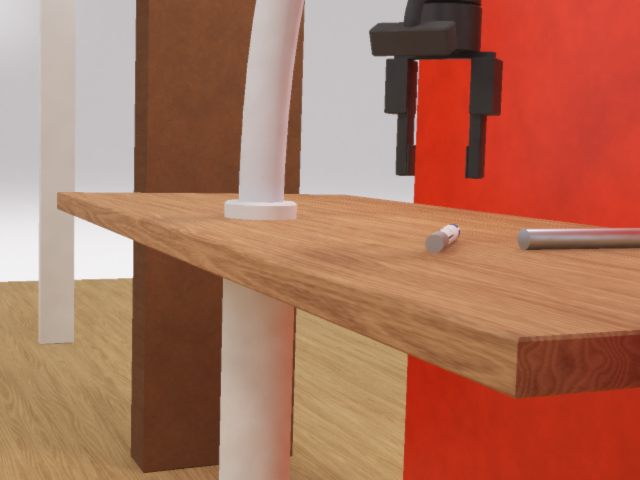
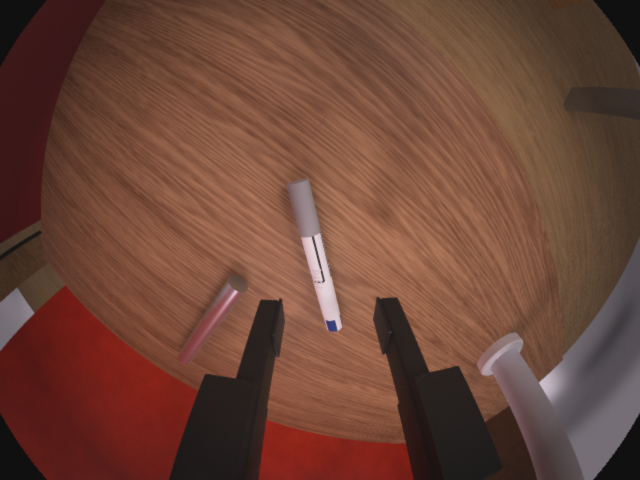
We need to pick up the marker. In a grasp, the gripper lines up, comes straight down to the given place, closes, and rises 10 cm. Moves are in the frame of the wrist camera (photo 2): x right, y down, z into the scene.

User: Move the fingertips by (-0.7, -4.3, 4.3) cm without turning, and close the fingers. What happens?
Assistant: It's held firmly, and lifts cleanly.
